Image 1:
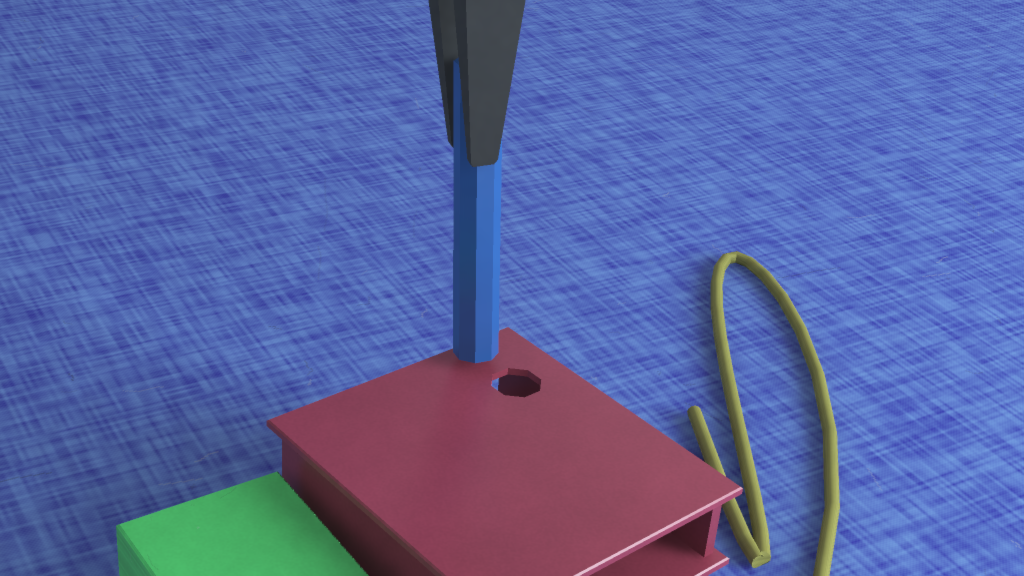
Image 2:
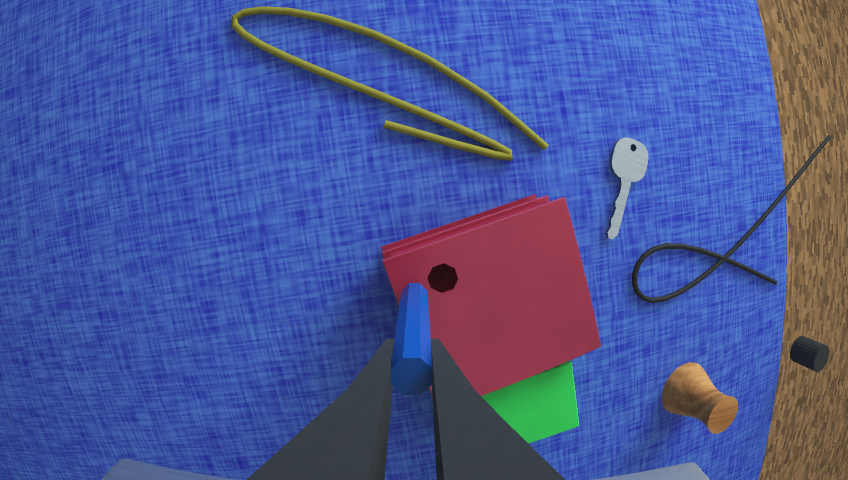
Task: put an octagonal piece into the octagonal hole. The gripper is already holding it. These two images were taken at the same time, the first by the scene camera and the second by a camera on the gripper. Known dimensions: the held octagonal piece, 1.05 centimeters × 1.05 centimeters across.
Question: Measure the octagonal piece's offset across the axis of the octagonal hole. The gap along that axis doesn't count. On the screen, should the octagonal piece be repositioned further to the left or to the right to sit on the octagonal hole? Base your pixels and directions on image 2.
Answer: It should be repositioned further to the right.

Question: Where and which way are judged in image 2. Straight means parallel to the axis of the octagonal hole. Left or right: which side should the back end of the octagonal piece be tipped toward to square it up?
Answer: Right

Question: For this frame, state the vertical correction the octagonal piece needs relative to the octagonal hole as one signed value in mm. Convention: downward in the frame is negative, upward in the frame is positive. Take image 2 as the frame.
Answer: +6 mm

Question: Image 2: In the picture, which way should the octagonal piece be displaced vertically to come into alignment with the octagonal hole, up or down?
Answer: Up

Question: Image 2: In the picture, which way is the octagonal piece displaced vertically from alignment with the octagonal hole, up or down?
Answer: Down
